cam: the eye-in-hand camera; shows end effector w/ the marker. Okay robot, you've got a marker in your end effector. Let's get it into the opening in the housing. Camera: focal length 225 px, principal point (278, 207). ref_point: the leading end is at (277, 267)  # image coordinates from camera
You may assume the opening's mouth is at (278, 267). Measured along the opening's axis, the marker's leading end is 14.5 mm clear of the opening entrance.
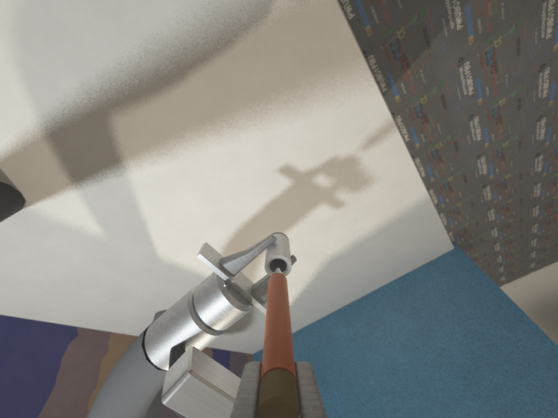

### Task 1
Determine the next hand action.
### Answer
Tilt the marker's rear end 12° to the far side, pivoting on its leading end. Move the marker 10.1 mm to the far side. Then guide it straight in.
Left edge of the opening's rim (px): (269, 267)
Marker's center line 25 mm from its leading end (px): (277, 280)
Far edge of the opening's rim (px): (278, 274)
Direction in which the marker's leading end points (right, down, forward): [0.00, -0.14, 0.99]
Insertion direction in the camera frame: [0.00, -0.35, 0.94]
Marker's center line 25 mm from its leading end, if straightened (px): (278, 287)
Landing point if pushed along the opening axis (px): (277, 257)
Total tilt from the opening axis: 12°
